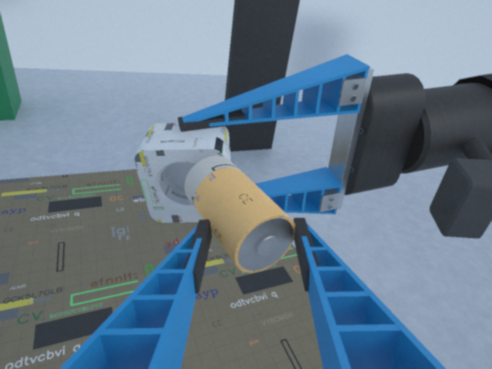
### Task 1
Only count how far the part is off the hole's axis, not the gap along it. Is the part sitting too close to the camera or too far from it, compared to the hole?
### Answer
Too close

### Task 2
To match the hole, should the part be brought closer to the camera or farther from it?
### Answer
Farther

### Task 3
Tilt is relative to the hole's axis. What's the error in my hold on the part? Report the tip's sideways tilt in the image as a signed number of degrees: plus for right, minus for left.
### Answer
-28°

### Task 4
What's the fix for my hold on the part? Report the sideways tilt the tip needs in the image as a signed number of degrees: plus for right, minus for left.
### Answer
28°

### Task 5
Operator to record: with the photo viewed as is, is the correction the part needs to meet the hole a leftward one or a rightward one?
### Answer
Leftward

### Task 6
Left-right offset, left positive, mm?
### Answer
-13.8 mm

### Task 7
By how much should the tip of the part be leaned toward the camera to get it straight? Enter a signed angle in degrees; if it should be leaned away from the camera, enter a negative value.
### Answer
12°

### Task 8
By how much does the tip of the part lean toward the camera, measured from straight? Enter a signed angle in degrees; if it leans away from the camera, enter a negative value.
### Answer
-12°

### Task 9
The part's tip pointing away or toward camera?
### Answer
away
